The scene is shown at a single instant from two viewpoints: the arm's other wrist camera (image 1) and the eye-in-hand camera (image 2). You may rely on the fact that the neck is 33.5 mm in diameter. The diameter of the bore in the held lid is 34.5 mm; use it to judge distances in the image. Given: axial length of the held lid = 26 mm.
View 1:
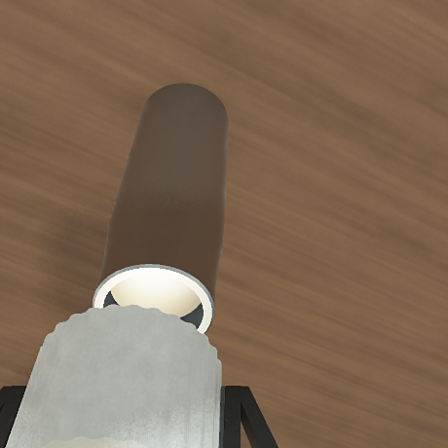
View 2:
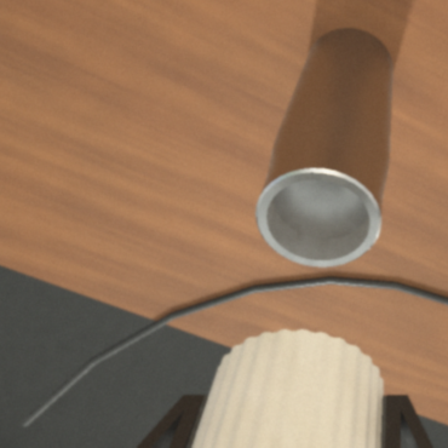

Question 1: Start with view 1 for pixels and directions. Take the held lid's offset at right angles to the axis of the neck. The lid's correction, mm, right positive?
2.9 mm
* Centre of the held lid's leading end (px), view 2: [300, 386]
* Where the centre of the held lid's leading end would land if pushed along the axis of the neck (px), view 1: [152, 254]
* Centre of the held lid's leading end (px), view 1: [130, 369]

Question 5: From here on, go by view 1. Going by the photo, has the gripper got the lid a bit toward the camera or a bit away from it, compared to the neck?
A bit toward the camera, 20.3 mm.

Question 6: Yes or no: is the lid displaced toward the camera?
Yes
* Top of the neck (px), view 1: [153, 311]
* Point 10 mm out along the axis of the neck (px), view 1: [148, 343]
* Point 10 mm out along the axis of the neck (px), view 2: [312, 248]
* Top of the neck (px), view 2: [318, 221]
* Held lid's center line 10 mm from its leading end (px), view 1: [122, 416]
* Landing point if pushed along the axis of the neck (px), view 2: [319, 278]
